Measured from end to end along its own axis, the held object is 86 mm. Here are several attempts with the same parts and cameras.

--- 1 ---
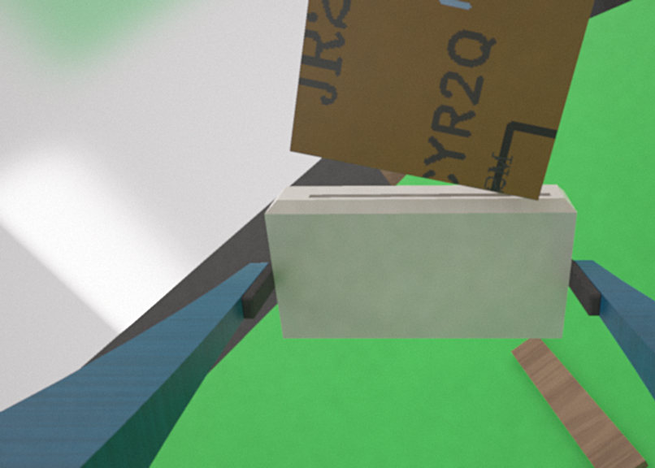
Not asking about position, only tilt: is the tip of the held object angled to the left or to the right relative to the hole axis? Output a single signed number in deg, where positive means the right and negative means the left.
-12
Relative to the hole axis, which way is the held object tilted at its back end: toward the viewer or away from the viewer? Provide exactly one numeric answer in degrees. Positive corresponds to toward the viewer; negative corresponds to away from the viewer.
-7
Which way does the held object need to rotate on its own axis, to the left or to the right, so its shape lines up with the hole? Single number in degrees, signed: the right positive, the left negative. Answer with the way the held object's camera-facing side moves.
0
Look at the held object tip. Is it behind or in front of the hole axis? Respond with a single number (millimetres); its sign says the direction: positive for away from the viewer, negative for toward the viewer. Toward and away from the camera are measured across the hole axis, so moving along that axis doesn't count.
-5.8
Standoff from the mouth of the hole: 6.6 mm

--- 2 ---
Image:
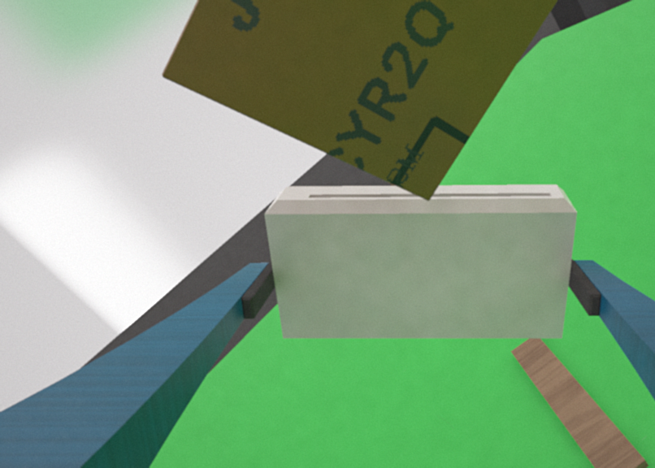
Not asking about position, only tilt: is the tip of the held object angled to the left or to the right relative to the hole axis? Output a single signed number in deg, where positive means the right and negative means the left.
-34
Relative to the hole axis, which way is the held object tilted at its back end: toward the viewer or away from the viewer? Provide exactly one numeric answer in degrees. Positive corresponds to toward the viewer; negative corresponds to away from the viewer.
-8
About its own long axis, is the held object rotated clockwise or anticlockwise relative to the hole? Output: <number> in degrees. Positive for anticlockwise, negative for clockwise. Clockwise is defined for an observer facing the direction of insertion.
32
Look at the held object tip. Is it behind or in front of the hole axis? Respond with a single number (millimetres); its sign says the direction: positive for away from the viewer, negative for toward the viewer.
-23.2
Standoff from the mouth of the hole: 18.2 mm

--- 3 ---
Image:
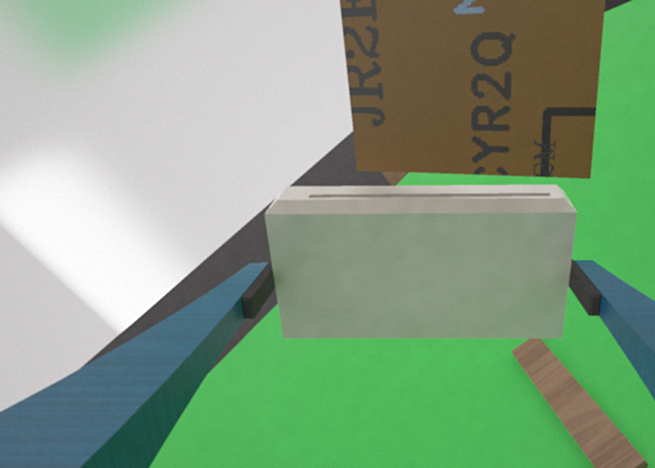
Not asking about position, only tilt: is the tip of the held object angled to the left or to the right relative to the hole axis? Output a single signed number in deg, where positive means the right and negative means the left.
2
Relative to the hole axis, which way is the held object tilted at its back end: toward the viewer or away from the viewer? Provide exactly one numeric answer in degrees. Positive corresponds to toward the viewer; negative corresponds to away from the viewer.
-1
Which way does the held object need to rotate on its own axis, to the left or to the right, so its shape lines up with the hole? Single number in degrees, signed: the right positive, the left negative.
14
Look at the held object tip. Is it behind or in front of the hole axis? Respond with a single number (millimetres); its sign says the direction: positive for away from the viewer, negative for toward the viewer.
3.3
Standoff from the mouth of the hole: 3.9 mm

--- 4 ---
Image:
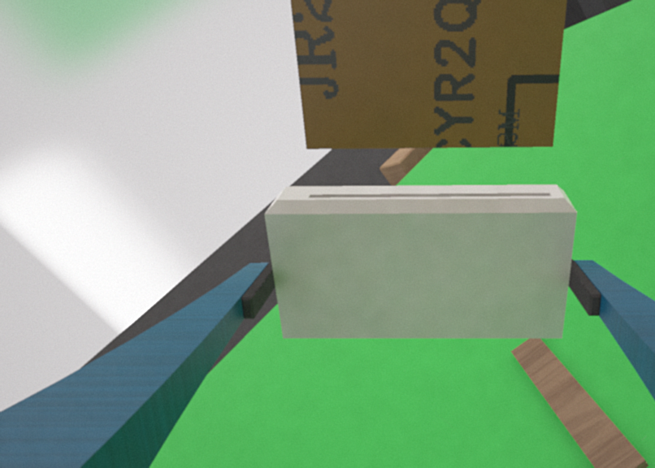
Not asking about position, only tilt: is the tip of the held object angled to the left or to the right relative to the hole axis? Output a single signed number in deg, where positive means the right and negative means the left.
0
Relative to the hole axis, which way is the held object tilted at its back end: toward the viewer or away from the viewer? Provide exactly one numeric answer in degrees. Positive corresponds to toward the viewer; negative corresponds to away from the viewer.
0
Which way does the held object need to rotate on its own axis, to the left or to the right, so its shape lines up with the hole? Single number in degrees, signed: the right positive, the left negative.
0
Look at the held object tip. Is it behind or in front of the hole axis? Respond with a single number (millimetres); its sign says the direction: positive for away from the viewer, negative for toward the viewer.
0.0
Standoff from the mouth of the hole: 11.1 mm

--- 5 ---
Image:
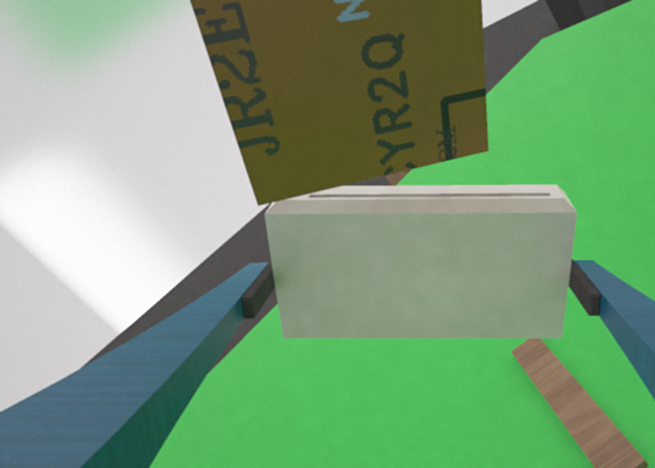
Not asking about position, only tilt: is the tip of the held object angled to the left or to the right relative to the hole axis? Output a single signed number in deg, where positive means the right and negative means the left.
6
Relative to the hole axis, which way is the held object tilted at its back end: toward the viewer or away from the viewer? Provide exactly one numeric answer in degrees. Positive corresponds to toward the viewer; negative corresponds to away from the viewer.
9
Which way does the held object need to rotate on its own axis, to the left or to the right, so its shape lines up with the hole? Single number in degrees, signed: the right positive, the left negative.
-17
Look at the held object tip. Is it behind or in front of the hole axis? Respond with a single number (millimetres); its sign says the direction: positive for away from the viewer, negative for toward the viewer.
1.5
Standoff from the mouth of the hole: 4.1 mm
